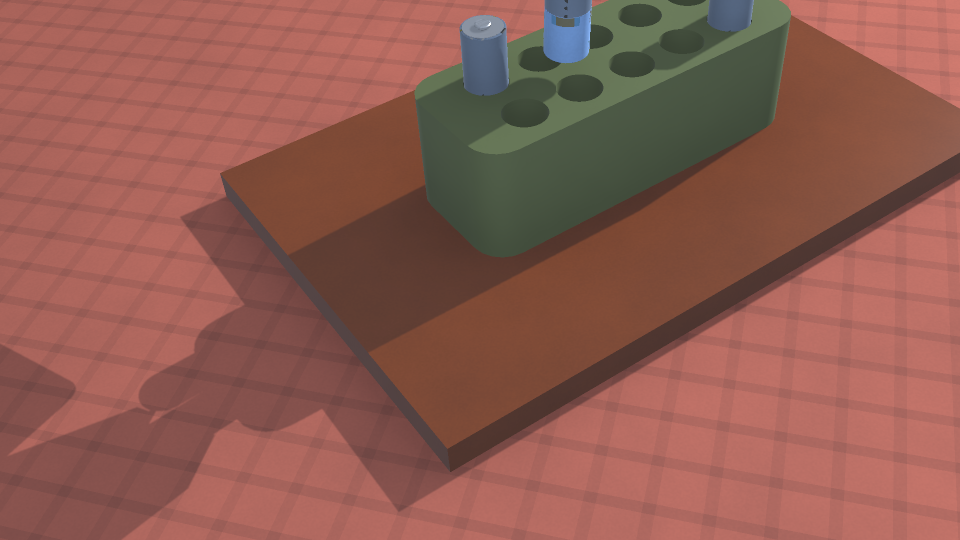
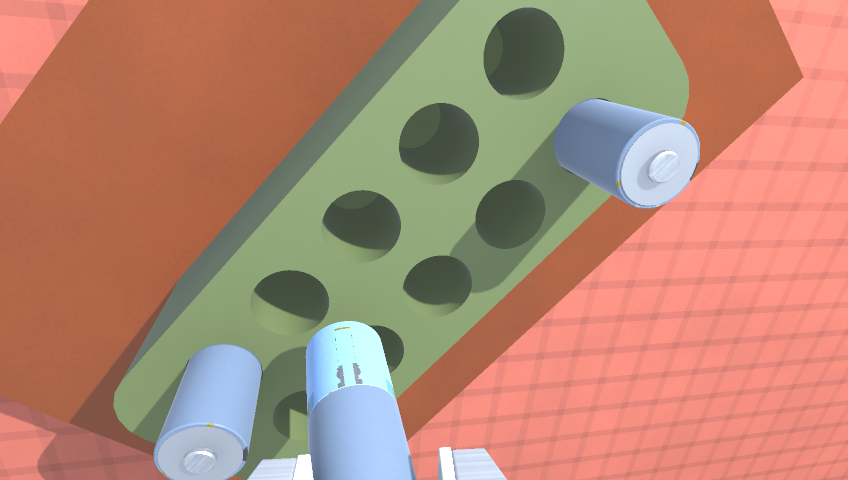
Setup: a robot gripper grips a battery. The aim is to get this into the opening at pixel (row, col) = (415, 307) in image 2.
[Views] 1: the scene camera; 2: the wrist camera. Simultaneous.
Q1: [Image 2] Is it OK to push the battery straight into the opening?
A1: No. Swing the battery's back end 3° left, pivoting on its tip. Shift the battery 7.6 mm left and 23.6 mm farther from the camera. Then slide it straight in.
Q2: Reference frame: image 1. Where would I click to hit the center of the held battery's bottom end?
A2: (566,50)
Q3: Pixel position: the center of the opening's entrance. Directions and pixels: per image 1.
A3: (525,112)
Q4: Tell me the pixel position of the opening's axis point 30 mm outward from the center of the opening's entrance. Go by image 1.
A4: (522,26)
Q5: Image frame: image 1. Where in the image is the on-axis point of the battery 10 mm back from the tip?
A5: (567,23)
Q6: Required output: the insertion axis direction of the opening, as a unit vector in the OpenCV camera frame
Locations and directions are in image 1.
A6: [0.06, 0.72, 0.69]
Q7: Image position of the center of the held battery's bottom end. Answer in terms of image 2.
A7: (344,350)
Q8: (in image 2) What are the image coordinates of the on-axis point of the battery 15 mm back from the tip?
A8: (353,411)
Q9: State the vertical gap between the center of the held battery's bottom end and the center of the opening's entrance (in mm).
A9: 8.0
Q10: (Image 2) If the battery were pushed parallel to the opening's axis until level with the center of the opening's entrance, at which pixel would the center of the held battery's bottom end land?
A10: (342,326)
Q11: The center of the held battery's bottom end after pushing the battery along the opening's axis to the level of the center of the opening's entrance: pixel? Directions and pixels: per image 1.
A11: (566,72)
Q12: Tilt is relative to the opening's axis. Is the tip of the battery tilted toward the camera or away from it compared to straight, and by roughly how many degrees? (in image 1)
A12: Away from the camera, 2°
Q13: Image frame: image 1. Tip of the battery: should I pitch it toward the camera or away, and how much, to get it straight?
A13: Toward, 2°
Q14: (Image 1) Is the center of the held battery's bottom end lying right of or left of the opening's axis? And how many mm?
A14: 13.0 mm right
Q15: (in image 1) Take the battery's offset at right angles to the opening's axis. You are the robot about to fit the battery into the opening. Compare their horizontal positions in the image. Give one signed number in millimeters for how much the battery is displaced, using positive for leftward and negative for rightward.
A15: -13.0 mm
